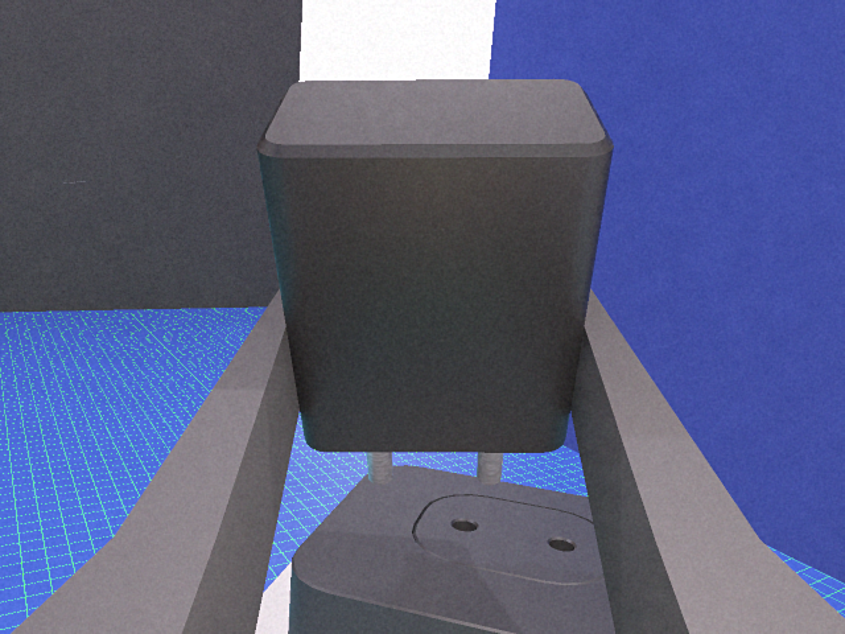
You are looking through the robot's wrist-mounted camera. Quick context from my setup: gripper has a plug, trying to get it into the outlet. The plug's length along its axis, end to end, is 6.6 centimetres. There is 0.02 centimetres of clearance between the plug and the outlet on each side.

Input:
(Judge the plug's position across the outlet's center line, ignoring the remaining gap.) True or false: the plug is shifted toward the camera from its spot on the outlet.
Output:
True

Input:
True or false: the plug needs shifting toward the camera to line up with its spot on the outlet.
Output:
False

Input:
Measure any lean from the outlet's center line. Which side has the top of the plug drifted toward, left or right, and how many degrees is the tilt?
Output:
Left, 2°

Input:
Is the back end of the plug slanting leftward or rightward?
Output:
It slants leftward.
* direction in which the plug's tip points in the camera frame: [0.01, 0.80, 0.60]
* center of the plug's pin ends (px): [434, 477]
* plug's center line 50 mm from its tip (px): [434, 225]
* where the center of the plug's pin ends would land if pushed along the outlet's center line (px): [428, 553]

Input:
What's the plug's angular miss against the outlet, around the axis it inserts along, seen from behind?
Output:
15 degrees counterclockwise

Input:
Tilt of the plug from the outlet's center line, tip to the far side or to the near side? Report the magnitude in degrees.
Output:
far side, 27°

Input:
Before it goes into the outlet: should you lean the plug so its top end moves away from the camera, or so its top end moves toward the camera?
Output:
away

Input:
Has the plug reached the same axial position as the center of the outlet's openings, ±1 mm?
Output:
no
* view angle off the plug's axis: 40°
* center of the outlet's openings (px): [512, 534]
